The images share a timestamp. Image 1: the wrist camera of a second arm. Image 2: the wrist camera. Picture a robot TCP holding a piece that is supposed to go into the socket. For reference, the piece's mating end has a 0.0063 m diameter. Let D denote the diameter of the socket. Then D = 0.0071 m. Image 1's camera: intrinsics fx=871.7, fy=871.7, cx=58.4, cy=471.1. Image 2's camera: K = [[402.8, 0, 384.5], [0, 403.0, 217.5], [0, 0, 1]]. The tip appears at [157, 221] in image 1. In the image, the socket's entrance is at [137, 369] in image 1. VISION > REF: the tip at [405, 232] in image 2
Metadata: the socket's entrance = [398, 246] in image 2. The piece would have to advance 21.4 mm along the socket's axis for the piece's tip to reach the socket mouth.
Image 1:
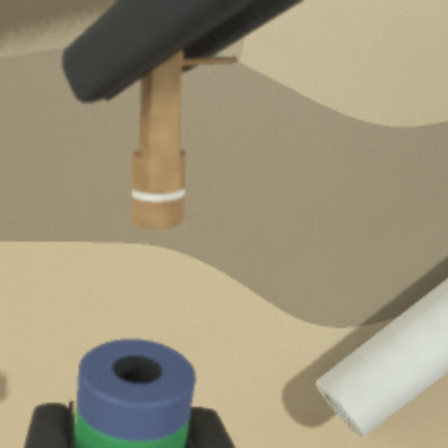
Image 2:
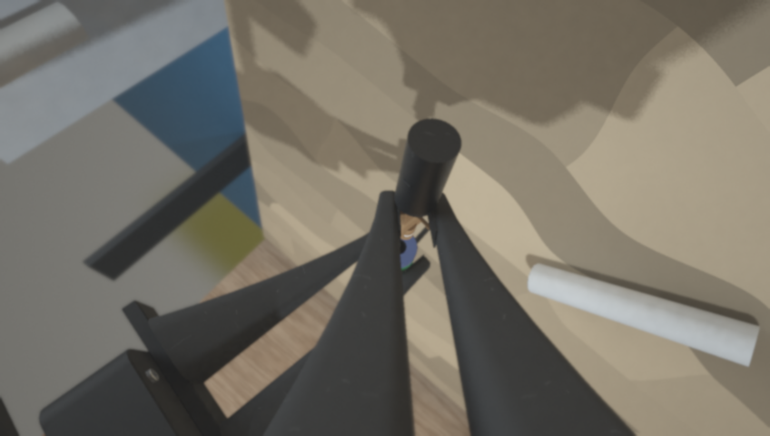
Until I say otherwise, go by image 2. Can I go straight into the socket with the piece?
Not yet. Tilt the piece's rear end 4° to the left and 10° toward the bottom of the picture, pivoting on its tip. Move the piece 1.6 mm to the left. Then push it straight in.
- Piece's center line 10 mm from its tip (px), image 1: [159, 137]
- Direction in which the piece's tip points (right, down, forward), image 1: [0.04, 0.85, 0.53]
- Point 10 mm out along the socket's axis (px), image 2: [399, 241]
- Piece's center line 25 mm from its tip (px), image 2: [415, 200]
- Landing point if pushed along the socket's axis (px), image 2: [402, 245]
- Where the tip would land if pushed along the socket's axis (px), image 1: [141, 363]

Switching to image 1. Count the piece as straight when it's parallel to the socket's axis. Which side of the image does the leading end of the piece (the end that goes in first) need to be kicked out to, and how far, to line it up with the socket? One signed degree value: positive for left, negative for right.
6°

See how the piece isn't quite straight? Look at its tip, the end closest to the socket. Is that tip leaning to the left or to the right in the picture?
Right

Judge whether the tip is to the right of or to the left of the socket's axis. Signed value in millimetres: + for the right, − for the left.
0.4
